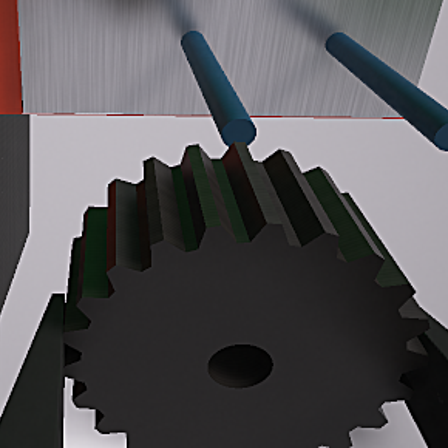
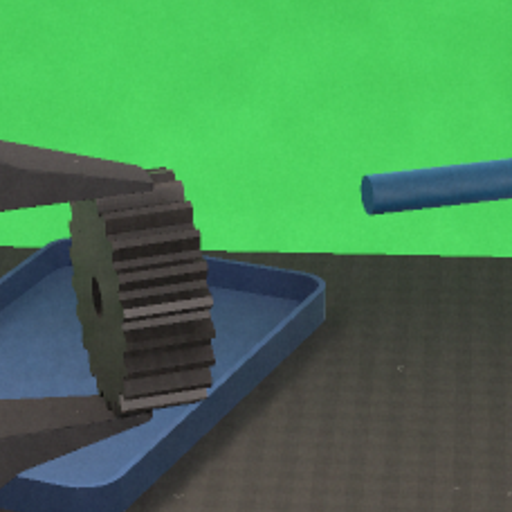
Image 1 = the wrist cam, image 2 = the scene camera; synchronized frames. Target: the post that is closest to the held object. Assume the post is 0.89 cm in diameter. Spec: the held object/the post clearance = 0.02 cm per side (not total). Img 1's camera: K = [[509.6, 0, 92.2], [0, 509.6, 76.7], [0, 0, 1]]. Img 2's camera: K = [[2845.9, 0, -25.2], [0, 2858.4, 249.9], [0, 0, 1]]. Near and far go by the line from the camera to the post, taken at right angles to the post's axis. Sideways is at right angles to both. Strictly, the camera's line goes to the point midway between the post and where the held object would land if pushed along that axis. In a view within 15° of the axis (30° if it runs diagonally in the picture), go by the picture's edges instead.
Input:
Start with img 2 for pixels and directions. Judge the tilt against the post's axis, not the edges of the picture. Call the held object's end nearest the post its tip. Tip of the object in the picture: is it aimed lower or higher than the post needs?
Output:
higher

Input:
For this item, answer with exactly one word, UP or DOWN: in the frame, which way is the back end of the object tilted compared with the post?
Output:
DOWN

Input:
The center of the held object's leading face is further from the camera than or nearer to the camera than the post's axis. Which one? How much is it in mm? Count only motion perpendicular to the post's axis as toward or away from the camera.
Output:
further, 3.7 mm

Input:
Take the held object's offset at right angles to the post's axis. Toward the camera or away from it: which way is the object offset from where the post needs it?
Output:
Away

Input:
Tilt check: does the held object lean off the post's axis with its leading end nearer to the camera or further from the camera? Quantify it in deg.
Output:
nearer, 1°

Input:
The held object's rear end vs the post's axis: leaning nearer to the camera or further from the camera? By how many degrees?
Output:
further, 1°

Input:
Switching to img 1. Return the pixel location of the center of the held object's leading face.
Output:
(215, 266)

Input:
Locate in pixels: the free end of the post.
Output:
(238, 134)

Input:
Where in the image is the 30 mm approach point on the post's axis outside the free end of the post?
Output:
(277, 210)

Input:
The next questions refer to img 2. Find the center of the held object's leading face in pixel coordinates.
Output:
(182, 284)

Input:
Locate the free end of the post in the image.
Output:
(367, 195)

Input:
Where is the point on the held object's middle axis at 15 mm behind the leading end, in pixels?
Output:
(115, 294)

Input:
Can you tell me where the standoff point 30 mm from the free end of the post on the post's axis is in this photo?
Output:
(236, 210)

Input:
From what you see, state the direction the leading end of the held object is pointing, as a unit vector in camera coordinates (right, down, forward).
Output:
[0.98, -0.14, 0.16]

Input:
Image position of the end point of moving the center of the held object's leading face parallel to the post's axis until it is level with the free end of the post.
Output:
(370, 261)

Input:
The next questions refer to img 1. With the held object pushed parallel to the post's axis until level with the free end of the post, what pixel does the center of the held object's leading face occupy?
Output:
(179, 140)

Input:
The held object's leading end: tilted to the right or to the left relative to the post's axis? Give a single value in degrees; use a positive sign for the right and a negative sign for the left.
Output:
2

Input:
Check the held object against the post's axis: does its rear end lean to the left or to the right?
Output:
left

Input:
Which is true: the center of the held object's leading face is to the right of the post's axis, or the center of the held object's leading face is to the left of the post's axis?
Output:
left

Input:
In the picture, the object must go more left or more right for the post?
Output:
More right
